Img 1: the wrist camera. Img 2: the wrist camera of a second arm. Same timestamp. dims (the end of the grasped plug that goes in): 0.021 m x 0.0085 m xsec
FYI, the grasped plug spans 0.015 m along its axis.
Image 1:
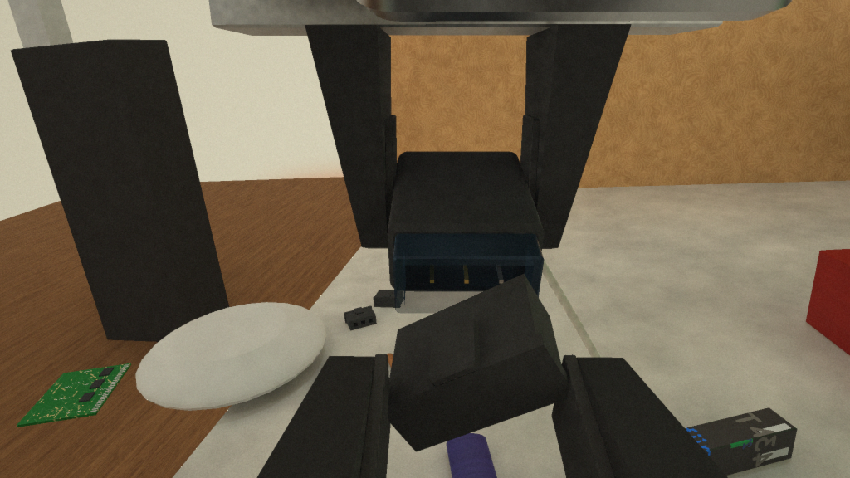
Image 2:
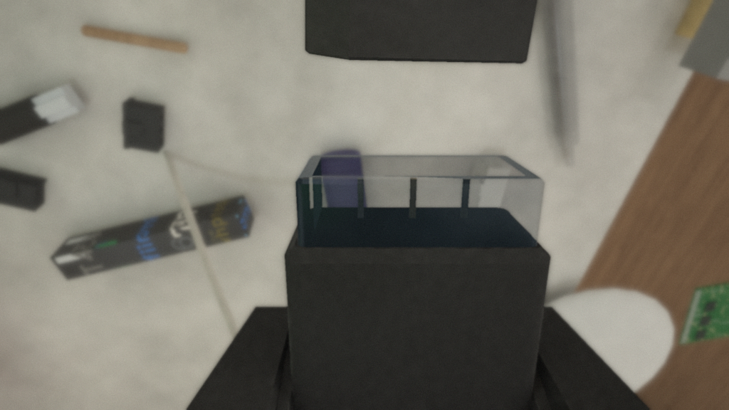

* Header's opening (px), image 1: x=467, y=287
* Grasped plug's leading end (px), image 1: x=472, y=321
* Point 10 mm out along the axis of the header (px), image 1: x=470, y=328
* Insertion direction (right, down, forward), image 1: [0.01, -0.53, 0.85]
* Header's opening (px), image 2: x=414, y=165
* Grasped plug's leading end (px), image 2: x=420, y=59
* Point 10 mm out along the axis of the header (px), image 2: x=417, y=72
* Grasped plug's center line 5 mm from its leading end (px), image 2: x=425, y=3
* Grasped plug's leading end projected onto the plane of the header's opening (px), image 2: x=416, y=170
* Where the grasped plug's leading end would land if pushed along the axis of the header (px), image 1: x=467, y=275
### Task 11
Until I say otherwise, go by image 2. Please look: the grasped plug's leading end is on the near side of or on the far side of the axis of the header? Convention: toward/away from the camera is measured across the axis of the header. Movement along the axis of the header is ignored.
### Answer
Near side
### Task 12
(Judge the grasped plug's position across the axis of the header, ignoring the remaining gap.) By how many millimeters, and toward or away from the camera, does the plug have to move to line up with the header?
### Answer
2.5 mm away from the camera.
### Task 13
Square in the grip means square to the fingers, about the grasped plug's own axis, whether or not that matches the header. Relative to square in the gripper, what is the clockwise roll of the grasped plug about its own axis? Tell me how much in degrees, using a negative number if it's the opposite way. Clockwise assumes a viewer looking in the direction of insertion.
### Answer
-31
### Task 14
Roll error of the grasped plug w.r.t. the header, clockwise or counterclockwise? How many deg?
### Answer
Counterclockwise, 31 degrees
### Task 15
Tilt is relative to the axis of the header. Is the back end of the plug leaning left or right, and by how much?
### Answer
Right, 3°
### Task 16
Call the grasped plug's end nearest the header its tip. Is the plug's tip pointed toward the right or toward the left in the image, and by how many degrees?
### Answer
Toward the left, 3°
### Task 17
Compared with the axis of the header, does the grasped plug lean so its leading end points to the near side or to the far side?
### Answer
Far side
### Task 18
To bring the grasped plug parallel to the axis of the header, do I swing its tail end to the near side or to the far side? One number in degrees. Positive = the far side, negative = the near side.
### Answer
+3
